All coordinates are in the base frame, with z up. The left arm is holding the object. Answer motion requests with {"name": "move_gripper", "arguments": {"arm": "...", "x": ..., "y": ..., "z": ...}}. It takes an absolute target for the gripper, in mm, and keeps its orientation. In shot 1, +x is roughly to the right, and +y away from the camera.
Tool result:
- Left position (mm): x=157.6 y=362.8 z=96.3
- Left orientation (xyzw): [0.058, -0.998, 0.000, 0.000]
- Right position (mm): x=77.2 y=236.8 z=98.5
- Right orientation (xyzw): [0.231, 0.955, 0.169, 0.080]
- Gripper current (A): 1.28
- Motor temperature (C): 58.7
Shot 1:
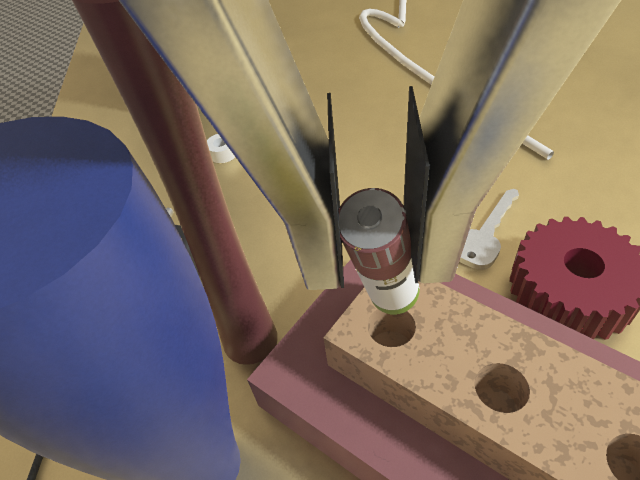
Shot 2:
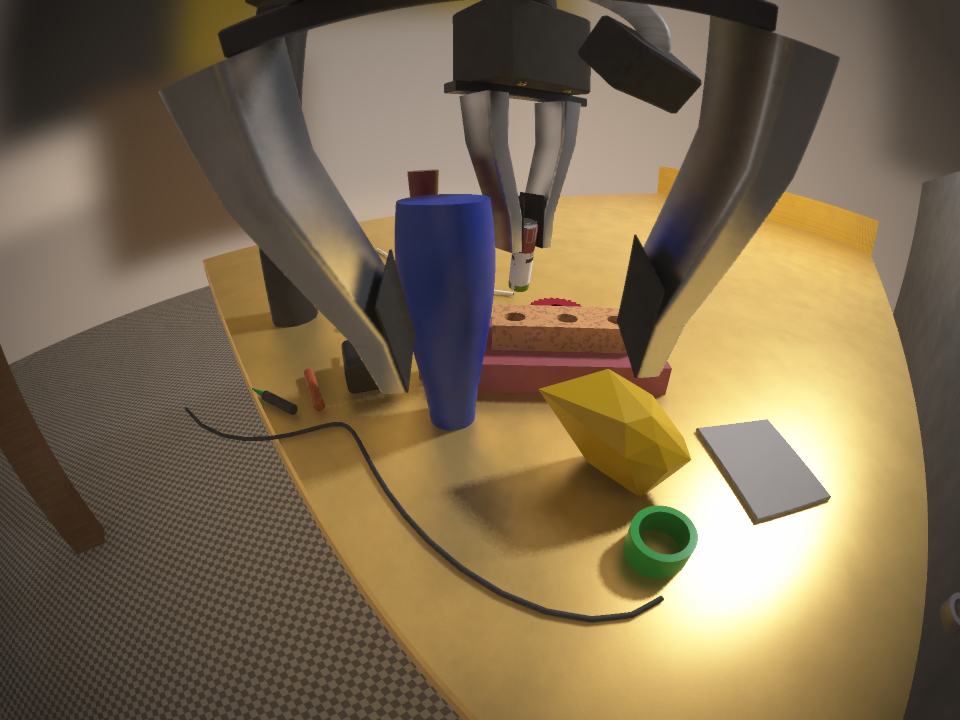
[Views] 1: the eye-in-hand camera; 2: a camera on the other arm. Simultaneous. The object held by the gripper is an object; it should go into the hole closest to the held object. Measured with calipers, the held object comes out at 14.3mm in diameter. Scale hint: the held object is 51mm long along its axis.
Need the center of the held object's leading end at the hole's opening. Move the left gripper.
{"name": "move_gripper", "arguments": {"arm": "left", "x": 157.2, "y": 365.8, "z": 72.1}}

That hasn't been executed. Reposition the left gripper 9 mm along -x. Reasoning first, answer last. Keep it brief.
Now at x=157.6 y=362.8 z=96.3
Move by x=-9.0 y=0.0 z=0.0
x: 157.6 - 9.0 = 148.6
y: 362.8 + 0.0 = 362.8
z: 96.3 + 0.0 = 96.3
Final answer: {"name": "move_gripper", "arguments": {"arm": "left", "x": 148.6, "y": 362.8, "z": 96.3}}
